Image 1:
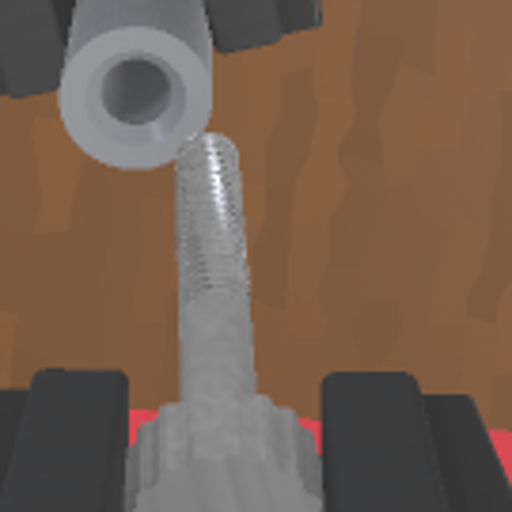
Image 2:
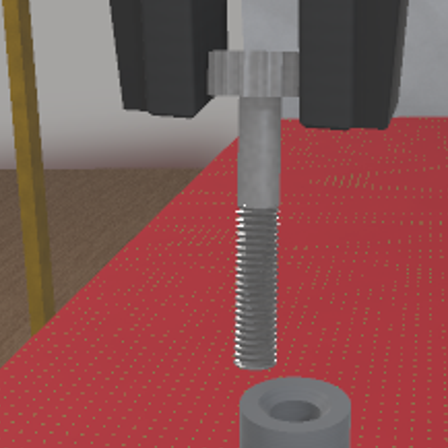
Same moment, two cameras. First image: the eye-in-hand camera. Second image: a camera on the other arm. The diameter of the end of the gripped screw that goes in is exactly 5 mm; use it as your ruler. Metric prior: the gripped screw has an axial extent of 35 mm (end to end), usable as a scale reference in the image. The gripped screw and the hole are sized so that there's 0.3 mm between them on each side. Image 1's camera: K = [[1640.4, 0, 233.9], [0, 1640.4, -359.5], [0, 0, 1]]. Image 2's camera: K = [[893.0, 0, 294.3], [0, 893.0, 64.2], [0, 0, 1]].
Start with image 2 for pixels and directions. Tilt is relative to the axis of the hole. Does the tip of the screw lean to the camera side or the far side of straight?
It leans to the camera side, by 8°.

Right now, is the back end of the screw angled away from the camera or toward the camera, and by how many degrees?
Away from the camera, 8 degrees

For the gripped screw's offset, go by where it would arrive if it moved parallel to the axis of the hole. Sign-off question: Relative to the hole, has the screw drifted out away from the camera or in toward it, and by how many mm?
Out away from the camera, 5.2 mm

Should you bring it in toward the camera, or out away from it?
In toward the camera

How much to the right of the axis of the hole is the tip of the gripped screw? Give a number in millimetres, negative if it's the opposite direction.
-4.5

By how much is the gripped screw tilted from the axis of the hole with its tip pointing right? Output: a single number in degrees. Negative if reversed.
0
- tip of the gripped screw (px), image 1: (207,157)
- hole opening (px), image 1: (135,98)
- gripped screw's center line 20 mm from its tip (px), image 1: (216,344)
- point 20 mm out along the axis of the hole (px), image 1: (123,238)
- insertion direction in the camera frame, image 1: [-0.02, -0.19, 0.98]
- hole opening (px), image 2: (295,403)
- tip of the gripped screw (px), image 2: (255,363)
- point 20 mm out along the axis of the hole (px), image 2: (297,222)
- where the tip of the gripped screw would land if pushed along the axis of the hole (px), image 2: (255,380)
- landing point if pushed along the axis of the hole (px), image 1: (207,145)

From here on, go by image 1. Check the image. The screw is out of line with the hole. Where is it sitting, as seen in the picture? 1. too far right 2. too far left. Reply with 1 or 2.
1

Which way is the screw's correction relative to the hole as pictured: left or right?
Left
